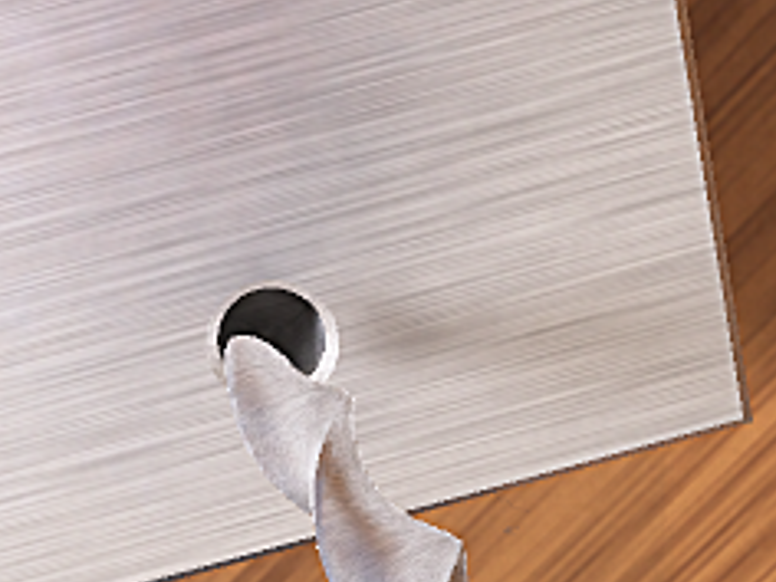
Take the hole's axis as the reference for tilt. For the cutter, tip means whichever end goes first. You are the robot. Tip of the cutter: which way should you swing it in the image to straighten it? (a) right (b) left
a
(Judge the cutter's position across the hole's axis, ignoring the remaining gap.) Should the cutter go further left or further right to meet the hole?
right
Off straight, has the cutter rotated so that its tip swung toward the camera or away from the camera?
Toward the camera
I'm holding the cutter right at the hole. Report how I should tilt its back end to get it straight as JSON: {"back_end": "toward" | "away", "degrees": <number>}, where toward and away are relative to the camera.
{"back_end": "toward", "degrees": 8}
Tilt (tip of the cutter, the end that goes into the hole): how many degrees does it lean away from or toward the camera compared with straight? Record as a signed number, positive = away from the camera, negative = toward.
-8°
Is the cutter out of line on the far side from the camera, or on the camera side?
On the camera side, 0.7 mm.
